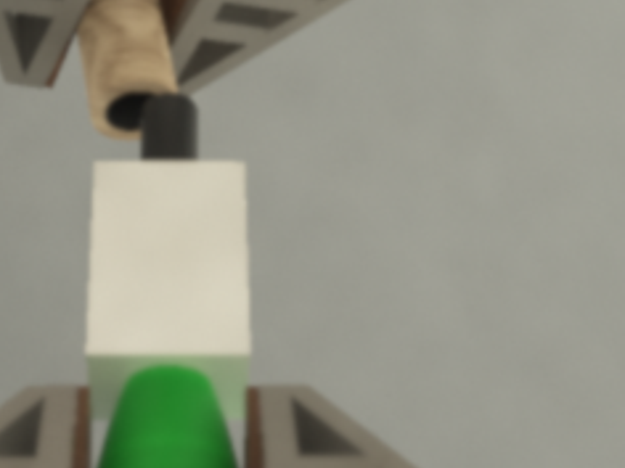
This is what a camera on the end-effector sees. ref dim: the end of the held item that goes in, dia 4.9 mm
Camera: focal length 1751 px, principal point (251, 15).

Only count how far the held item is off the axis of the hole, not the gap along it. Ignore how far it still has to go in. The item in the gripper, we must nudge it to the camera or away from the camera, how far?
Away from the camera, 2.4 mm.
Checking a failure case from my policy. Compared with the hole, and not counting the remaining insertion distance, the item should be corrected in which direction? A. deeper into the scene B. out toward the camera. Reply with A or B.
A
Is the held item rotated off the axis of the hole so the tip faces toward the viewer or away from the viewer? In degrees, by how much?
0°
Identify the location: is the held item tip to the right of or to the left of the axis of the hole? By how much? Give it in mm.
right, 3.0 mm
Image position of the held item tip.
(169, 109)
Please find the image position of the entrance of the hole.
(135, 111)
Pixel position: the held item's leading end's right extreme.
(198, 107)
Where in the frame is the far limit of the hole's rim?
(139, 130)
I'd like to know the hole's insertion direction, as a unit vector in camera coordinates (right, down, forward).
[-0.18, -0.71, 0.68]
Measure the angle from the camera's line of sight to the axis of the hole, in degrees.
50°
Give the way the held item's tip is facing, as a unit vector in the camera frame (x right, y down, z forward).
[-0.03, -0.74, 0.68]
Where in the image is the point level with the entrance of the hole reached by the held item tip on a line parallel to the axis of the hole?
(165, 87)
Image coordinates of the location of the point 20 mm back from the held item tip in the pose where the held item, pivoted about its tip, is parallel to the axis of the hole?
(208, 300)
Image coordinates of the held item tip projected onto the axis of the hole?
(139, 134)
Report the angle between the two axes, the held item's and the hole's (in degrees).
9°
